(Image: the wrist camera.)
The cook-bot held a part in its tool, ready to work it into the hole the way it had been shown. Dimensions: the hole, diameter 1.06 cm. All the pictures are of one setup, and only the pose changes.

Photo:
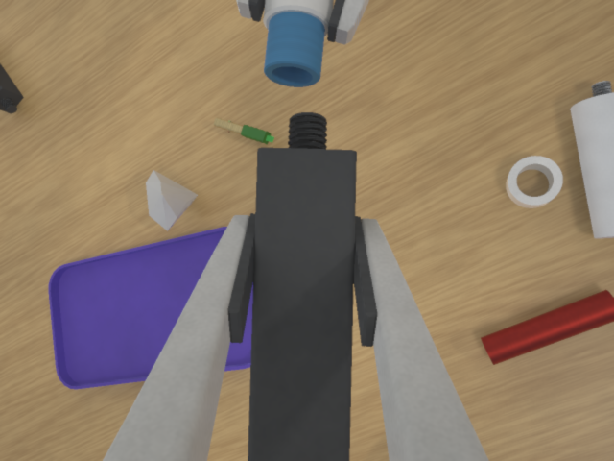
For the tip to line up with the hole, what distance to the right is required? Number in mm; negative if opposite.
-5.2

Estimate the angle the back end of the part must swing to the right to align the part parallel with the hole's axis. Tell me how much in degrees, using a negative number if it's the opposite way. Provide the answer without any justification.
-4

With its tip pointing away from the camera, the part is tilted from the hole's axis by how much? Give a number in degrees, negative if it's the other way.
5
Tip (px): [308, 120]
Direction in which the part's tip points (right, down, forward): [0.03, -0.98, 0.19]

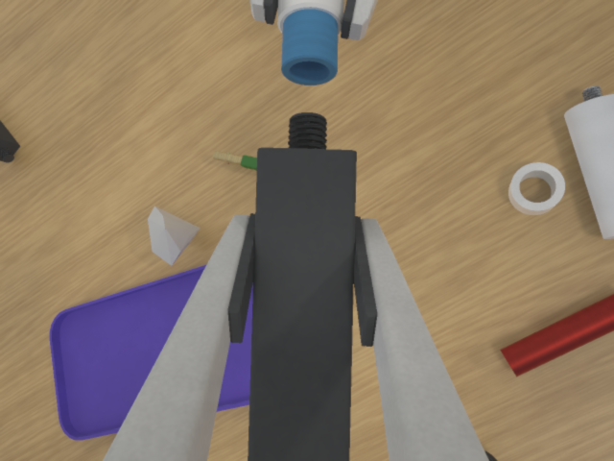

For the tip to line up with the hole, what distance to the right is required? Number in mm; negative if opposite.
0.0

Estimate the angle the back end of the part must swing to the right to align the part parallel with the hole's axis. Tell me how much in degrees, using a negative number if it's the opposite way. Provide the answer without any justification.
0

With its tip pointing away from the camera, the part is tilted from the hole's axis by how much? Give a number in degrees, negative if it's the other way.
0
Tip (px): [308, 120]
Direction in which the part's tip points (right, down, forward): [0.03, -0.98, 0.19]
